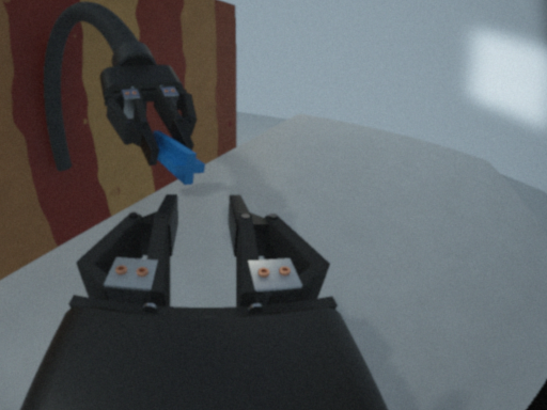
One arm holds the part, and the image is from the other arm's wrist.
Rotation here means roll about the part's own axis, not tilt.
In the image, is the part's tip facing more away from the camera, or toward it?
toward
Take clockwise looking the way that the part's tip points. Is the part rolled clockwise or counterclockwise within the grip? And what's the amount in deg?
6.6 degrees counterclockwise
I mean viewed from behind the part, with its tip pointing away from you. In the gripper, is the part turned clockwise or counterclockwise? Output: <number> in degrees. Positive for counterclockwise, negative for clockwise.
6.6
